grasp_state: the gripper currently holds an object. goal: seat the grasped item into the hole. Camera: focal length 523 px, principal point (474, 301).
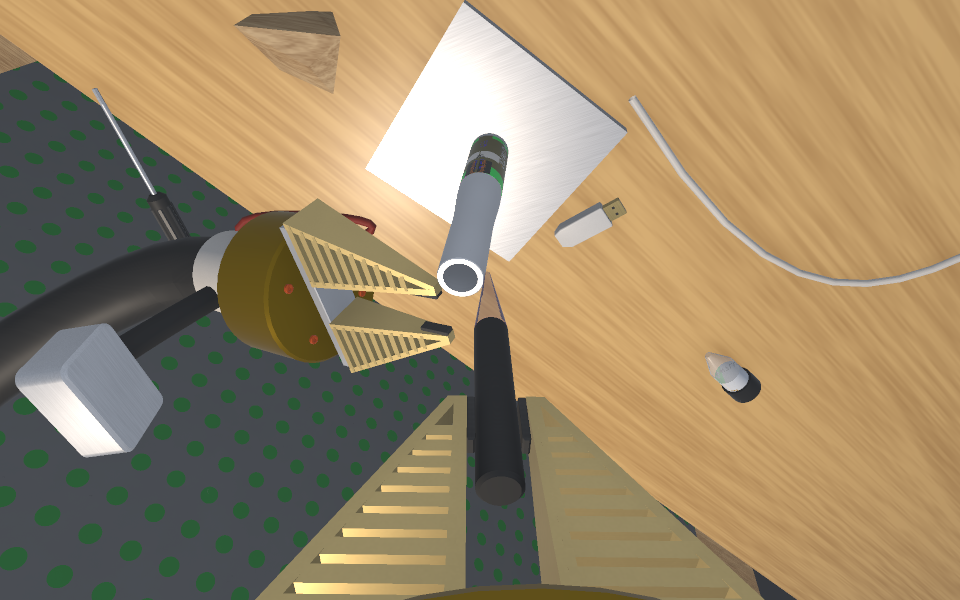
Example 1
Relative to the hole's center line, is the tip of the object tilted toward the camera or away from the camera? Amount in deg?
Away, 10°
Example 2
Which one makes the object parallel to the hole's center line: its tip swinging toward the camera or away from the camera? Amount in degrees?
Toward, 10°
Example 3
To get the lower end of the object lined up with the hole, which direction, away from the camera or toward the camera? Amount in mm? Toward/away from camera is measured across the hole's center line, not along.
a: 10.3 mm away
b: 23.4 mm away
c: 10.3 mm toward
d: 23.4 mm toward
a
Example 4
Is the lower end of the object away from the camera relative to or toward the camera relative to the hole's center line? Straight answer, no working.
Toward
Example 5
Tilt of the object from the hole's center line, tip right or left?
Left
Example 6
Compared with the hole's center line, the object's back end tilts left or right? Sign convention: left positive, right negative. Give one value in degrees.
-5
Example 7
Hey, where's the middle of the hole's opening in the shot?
(460, 278)
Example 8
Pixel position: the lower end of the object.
(487, 274)
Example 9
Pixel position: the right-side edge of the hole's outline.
(477, 281)
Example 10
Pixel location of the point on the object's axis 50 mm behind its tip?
(491, 340)
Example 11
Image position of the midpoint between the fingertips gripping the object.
(495, 403)
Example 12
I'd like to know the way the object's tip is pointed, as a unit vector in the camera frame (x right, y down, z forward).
[0.00, -0.49, 0.87]
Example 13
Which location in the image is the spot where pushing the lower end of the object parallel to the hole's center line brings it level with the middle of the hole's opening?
(489, 264)
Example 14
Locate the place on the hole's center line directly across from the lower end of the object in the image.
(458, 288)
